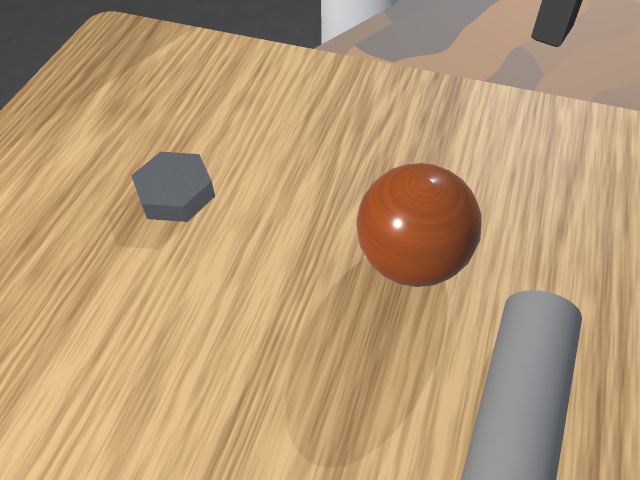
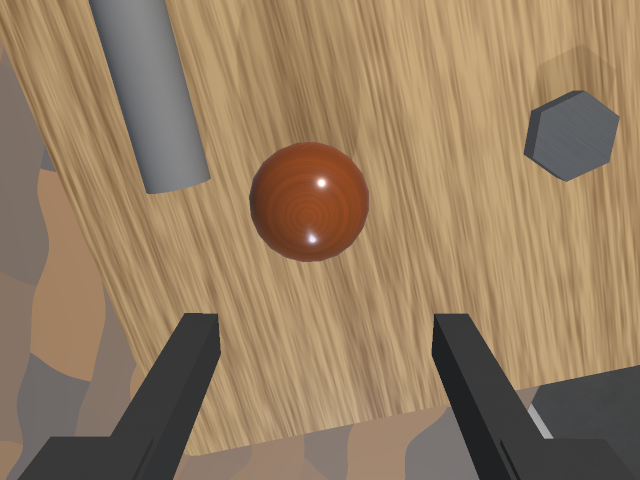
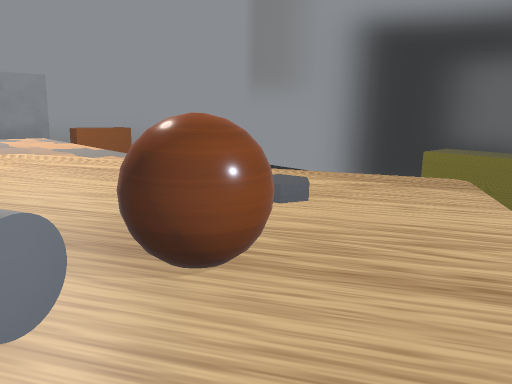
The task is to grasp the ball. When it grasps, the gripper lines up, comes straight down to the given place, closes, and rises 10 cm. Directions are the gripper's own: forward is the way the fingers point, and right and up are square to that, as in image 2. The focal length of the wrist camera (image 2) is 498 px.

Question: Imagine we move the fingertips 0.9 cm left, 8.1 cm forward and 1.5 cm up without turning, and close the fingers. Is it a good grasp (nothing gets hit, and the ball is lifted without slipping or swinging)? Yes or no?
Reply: No

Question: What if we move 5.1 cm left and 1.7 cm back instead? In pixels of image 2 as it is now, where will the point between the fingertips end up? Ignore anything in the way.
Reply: [146, 359]

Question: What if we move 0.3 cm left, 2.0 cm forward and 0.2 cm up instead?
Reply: [318, 300]
